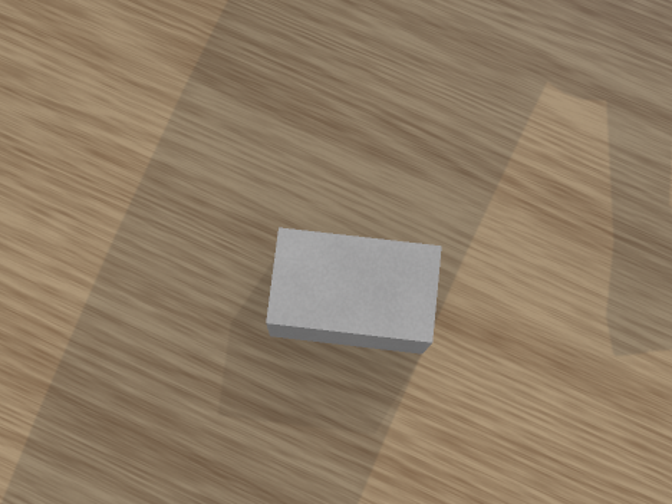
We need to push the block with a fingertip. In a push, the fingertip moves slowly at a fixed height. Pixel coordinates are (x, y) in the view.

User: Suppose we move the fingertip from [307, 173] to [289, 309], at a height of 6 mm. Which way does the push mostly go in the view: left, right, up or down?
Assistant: down

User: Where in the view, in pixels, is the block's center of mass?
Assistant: [352, 292]

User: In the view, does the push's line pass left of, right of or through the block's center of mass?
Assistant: Left of it

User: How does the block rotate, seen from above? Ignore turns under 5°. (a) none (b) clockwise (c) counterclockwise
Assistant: c
